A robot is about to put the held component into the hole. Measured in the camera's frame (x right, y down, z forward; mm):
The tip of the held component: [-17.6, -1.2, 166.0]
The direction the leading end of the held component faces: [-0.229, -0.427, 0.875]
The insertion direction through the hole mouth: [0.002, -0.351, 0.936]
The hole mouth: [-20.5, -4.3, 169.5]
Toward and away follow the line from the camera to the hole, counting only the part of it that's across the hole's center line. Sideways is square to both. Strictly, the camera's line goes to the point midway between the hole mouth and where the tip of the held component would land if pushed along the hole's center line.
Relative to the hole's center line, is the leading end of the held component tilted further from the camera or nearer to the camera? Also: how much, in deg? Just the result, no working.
Nearer, 1°
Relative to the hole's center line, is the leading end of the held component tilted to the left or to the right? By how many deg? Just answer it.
Left, 14°
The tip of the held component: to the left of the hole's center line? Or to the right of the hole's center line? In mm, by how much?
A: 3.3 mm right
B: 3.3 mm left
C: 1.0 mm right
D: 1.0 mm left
A
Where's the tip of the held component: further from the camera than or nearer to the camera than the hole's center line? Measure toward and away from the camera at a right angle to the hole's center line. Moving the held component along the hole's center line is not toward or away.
Further
